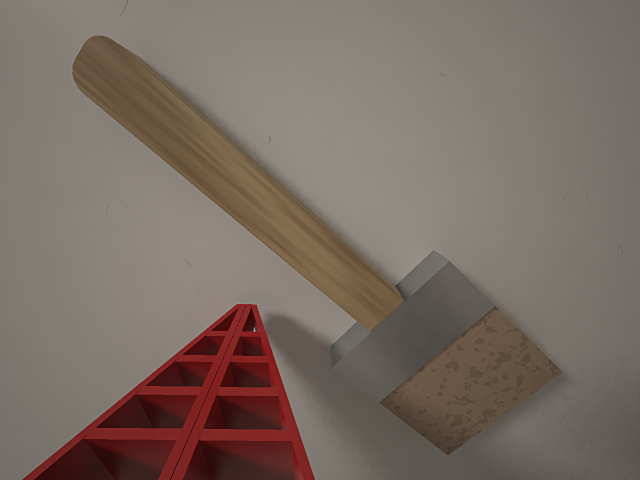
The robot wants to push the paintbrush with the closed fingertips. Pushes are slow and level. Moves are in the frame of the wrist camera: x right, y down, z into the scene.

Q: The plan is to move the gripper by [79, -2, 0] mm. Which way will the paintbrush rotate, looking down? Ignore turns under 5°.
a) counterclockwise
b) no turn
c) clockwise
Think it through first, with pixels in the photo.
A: The push goes from [248, 314] to [445, 308].
In the photo, it goes mostly right.
The center of mass is at [380, 305].
The push's line passes through the center of mass.
Pushing right, through the center of mass, slides it with almost no turn.
Answer: b
